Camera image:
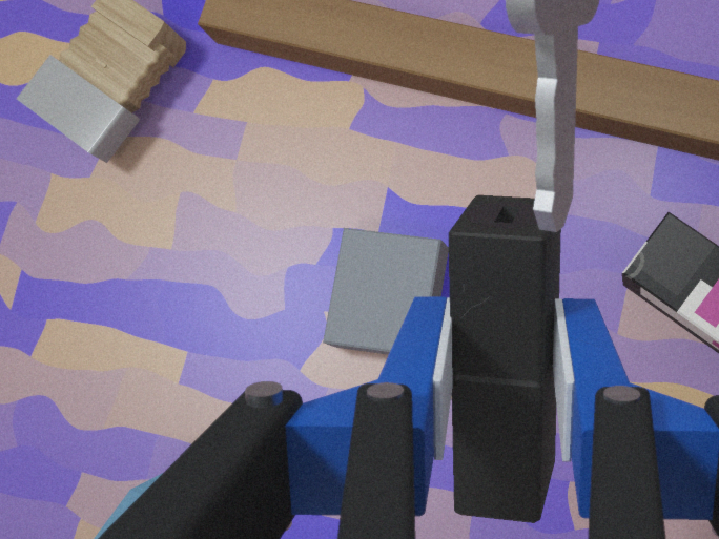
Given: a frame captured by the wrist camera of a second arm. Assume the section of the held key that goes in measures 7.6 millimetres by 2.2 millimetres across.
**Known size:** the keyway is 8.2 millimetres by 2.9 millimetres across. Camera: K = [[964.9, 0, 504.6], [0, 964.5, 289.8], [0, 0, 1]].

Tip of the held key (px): (551, 228)
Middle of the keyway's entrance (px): (507, 214)
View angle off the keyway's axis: 72°
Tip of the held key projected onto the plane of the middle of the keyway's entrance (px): (549, 311)
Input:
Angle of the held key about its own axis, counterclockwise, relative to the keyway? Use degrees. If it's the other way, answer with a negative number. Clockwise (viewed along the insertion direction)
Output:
-15
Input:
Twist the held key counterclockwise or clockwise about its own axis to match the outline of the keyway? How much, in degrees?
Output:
Counterclockwise, 15°
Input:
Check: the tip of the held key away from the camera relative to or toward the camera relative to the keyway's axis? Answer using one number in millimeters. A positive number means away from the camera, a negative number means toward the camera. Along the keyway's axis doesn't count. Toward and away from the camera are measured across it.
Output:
-38.5
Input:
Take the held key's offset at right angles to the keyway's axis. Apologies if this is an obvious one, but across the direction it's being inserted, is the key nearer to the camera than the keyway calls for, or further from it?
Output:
nearer
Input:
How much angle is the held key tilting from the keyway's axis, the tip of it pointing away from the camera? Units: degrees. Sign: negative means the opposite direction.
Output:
0
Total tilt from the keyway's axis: 0°
